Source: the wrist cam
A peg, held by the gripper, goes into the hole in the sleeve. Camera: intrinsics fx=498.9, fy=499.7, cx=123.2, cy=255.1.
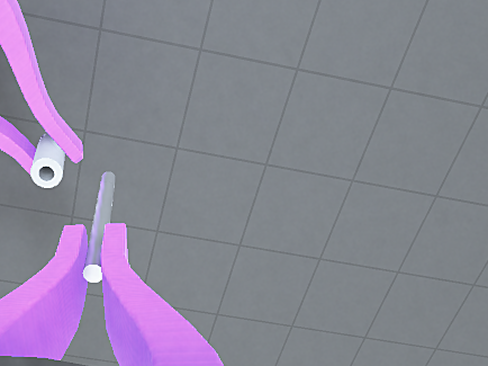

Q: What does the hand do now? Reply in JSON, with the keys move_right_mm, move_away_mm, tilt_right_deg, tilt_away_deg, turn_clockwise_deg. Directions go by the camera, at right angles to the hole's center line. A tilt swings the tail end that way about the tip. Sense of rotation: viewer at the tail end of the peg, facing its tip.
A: {"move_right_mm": -22.8, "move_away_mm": 3.6, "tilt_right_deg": 5, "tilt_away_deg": 2, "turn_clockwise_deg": 0}

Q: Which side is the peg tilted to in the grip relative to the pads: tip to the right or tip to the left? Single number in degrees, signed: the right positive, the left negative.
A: 0
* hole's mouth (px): [46, 173]
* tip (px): [108, 178]
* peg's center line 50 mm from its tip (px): [98, 238]
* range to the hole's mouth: 19.2 cm
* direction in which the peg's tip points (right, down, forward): [0.03, -0.47, 0.88]
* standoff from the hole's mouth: 9 mm
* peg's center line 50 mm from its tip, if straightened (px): [114, 245]
